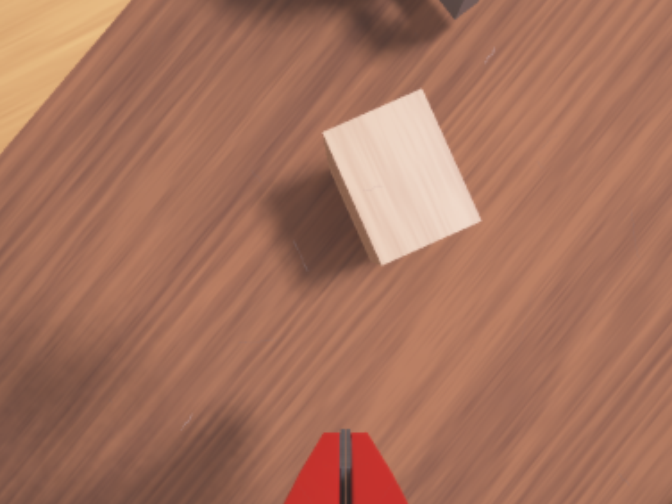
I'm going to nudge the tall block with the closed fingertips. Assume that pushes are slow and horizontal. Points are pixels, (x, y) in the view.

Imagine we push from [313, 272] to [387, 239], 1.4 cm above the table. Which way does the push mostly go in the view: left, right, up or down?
right

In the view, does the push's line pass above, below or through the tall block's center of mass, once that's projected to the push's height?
Below it

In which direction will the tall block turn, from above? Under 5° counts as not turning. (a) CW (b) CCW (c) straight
b
